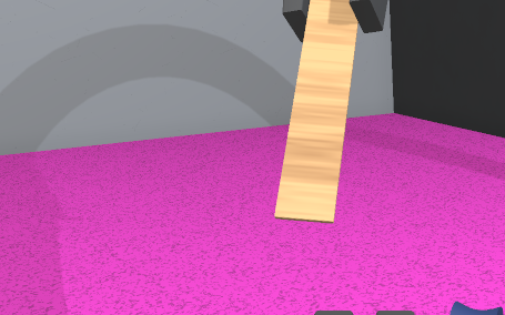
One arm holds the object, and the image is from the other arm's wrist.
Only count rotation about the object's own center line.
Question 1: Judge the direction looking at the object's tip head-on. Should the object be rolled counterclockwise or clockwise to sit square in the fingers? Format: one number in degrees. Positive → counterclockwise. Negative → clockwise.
18
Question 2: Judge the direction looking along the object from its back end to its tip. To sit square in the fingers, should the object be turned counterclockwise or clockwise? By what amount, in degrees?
clockwise, 18 degrees
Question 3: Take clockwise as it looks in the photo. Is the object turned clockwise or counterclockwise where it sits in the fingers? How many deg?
clockwise, 18 degrees
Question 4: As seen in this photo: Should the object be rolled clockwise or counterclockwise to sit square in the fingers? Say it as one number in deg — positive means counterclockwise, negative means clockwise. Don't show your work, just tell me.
18
